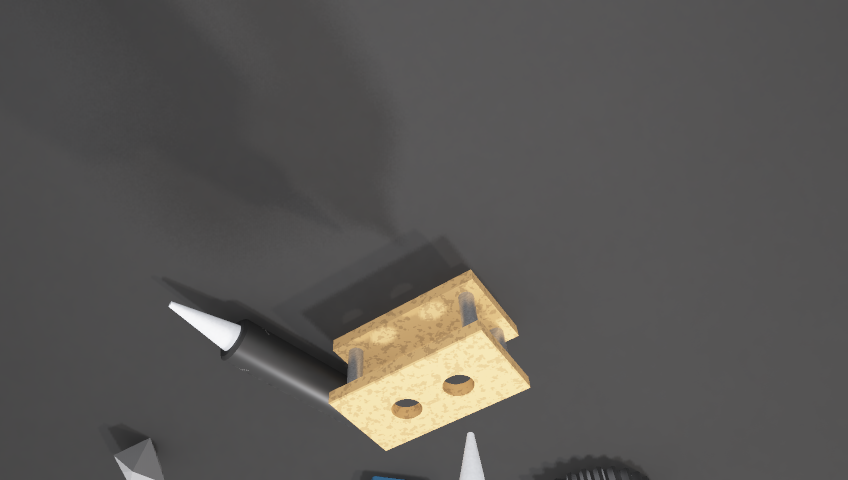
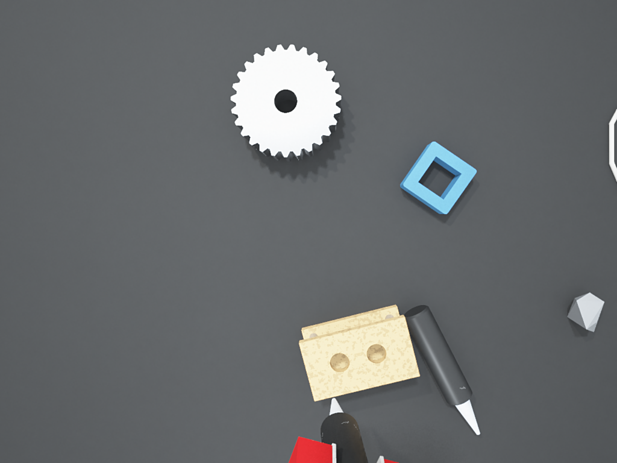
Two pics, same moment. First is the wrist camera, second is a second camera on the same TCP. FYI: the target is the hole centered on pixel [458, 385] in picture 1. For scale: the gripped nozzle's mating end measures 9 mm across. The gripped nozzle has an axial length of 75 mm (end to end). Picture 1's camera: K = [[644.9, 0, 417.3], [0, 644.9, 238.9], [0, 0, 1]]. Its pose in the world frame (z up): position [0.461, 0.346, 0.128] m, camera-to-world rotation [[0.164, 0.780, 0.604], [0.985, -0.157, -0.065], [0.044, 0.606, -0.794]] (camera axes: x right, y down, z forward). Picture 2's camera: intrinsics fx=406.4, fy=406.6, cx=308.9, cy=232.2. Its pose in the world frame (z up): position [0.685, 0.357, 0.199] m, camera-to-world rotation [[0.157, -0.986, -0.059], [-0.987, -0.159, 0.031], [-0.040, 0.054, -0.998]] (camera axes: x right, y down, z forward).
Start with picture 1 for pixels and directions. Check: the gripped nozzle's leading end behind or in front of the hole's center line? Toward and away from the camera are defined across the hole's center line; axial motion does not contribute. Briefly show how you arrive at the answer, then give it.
Picture 1: tip at (470, 434), hole at (458, 385)
Picture 2: tip at (333, 400), hole at (339, 362)
Let g be the gap along the axis, d the offset away from picture 1's camera, and s the offset to the right in picture 1
s ≈ 1.7 mm
In picture 1 it looks 12.6 mm out along the axis: 0.77 g + 0.64 d = 12.6
In picture 2 it looks 15.3 mm out along the axis: 0.36 g - 0.89 d - 0.27 s = 15.3
Solving: g = 23.3 mm, d = -8.3 mm
Answer: In front

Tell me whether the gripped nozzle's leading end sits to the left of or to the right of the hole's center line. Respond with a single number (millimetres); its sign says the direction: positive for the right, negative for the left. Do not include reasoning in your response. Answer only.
1.7

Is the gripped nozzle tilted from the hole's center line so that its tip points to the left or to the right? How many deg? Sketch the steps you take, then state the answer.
Tip at (470, 434)
10 mm back along its center line: (471, 467)
If it were straight, that would be at (474, 468)
The difference has a component of 3.2 px to the left
At about 4.01 px/mm, that's 3.2 / 4.01 = 0.8 mm
Its rear end leans asin(0.8 / 10) = 5° that way, so its tip points to the right
Answer: Right, 5°

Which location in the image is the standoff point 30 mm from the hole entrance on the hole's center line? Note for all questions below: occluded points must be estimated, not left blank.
(469, 475)

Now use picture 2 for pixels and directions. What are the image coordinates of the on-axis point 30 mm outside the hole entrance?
(342, 389)

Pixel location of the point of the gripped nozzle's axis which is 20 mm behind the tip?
(338, 426)

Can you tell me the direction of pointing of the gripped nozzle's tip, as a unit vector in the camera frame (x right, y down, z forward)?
[-0.03, -0.09, 1.00]

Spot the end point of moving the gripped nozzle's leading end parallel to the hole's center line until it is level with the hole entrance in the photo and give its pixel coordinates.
(332, 378)

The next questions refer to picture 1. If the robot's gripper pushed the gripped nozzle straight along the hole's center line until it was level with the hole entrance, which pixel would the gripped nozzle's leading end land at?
(461, 366)

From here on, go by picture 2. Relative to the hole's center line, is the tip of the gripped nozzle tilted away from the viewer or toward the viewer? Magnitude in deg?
Toward, 3°

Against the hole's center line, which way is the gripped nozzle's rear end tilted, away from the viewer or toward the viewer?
Away
